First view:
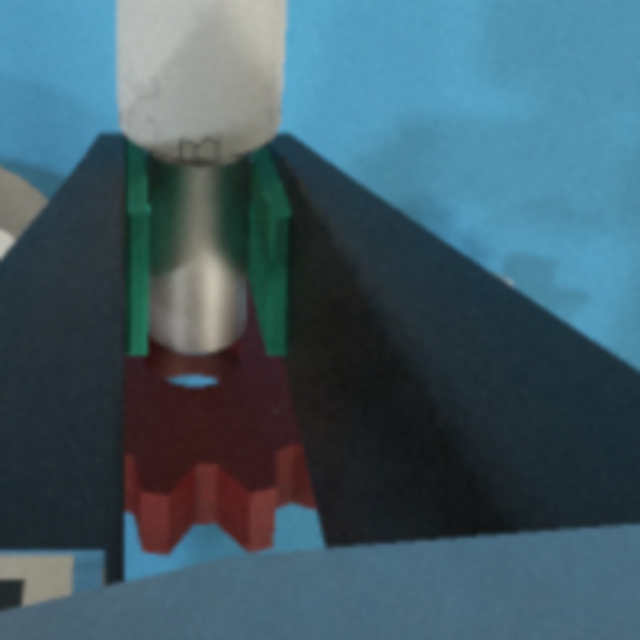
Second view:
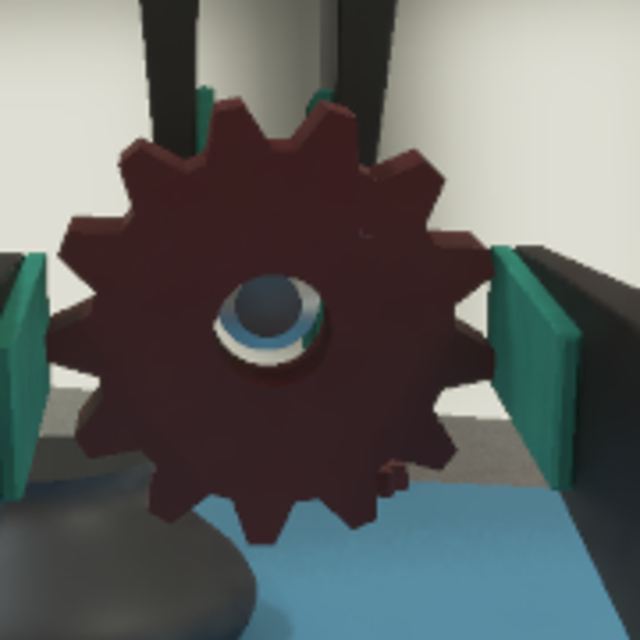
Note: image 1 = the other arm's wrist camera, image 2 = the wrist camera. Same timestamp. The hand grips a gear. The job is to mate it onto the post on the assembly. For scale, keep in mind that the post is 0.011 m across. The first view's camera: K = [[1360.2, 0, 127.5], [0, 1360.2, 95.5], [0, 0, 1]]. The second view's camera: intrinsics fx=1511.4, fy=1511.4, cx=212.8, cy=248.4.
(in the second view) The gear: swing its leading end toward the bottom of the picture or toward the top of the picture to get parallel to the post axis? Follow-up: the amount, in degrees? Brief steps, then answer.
Leading end at (268, 311)
10 mm back along its center line: (275, 337)
If it were straight, that would be at (274, 337)
The difference has a component of 0.1 px toward the bottom of the picture
At about 10.09 px/mm, that's 0.1 / 10.09 = 0.0 mm
Its tail end leans asin(0.0 / 10) = 0° that way
Answer: 0°
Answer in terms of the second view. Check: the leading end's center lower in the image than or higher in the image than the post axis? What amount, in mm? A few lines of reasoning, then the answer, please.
Leading end at (268, 311), post at (268, 305)
Gap along the axis ≈ 2.3 mm
Pushed straight on, it lands at (266, 305)
Its miss has a component of 0.0 px toward the bottom of the picture
Scale that way ≈ 9.36 px/mm
Offset = 0.0 / 9.36 = 0.0 mm
Answer: 0.0 mm
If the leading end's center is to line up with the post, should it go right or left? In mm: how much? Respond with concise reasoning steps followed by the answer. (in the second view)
Leading end at (268, 311), post at (268, 305)
Gap along the axis ≈ 2.3 mm
Pushed straight on, it lands at (266, 305)
Its miss has a component of 1.5 px left
Scale that way ≈ 9.64 px/mm
Offset = 1.5 / 9.64 = 0.2 mm
Answer: right, 0.2 mm
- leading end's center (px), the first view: (193, 351)
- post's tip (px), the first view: (194, 335)
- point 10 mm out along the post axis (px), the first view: (193, 406)
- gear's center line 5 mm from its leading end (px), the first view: (192, 387)
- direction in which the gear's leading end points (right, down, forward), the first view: [-0.01, -0.88, -0.47]
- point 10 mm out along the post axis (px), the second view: (274, 331)
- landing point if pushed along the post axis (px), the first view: (193, 335)
